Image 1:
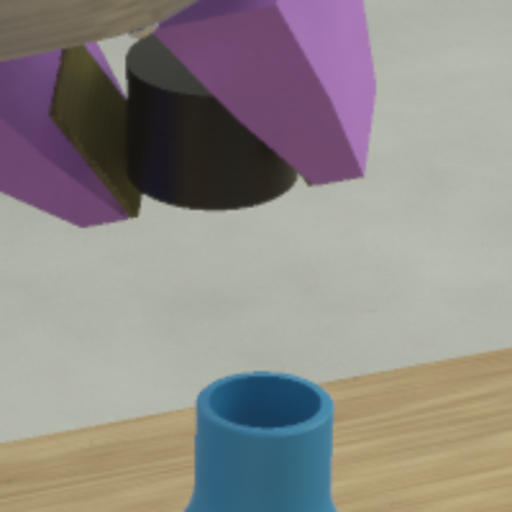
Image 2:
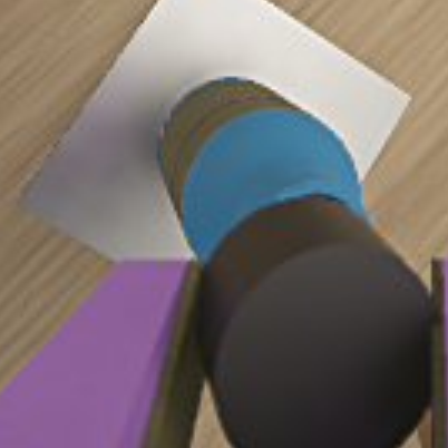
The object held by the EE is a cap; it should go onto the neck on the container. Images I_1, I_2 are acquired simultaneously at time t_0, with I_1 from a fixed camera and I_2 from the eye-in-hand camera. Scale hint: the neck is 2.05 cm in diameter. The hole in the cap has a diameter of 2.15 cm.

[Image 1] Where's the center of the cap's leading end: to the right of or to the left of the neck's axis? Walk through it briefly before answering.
Leading end at (213, 172), neck at (265, 401)
Gap along the axis ≈ 33.5 mm
Pushed straight on, it lands at (208, 378)
Its miss has a component of 56.7 px to the left
Scale that way ≈ 6.73 px/mm
Offset = 56.7 / 6.73 = 8.4 mm
Final answer: left
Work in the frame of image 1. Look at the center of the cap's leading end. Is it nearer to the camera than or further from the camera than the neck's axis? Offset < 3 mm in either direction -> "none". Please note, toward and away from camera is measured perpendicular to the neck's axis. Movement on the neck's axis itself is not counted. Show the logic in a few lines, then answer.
Image 1: leading end at (213, 172), neck at (265, 401)
Image 2: leading end at (295, 298), neck at (312, 247)
Let g be the gap along the axis, d the offset away from image 1's camera, and s the offset to the right in image 1
s ≈ -8.4 mm
In image 1 it looks 33.0 mm out along the axis: 0.89 g + 0.46 d = 33.0
In image 2 it looks 3.0 mm out along the axis: 0.36 g - 0.88 d + 0.33 s = 3.0
Solving: g = 33.4 mm, d = 7.1 mm
Final answer: further
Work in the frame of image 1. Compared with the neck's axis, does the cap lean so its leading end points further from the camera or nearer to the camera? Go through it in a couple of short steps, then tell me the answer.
If it were straight, the cap would be seen about 67° from end-on
It's seen about 64° from end-on
Its rear end leans 67 - 64 = 3° nearer to the camera, so its leading end points further from the camera
Final answer: further
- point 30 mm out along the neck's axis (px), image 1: (270, 216)
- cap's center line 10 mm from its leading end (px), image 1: (213, 110)
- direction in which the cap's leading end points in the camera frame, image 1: [-0.04, 0.87, 0.50]
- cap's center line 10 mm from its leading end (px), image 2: (314, 332)
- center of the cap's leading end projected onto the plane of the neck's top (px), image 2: (248, 227)
